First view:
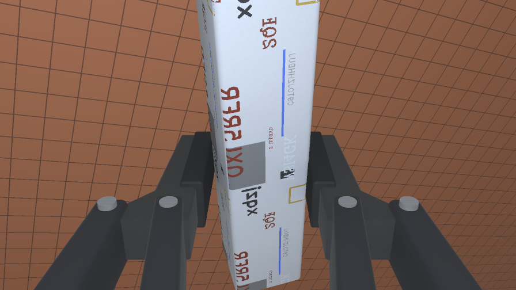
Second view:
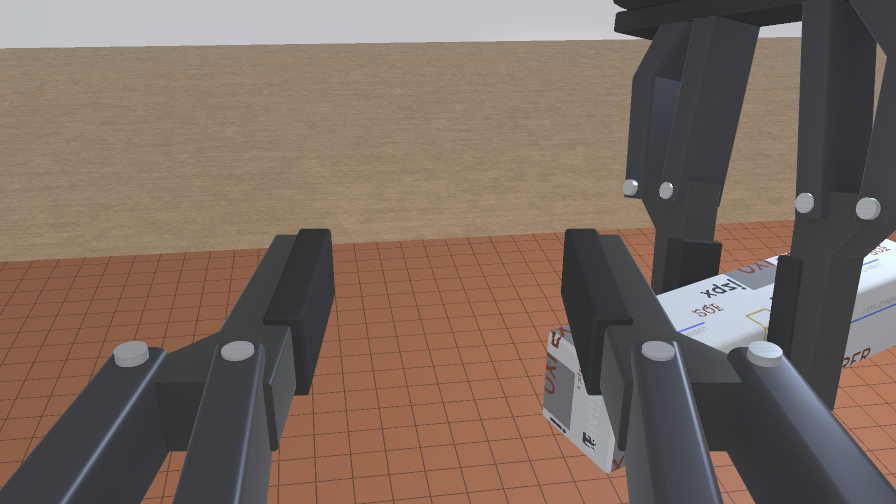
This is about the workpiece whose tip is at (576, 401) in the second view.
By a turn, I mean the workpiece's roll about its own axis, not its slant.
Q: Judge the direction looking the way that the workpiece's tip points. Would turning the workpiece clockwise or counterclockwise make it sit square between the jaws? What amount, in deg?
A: Clockwise, 17°
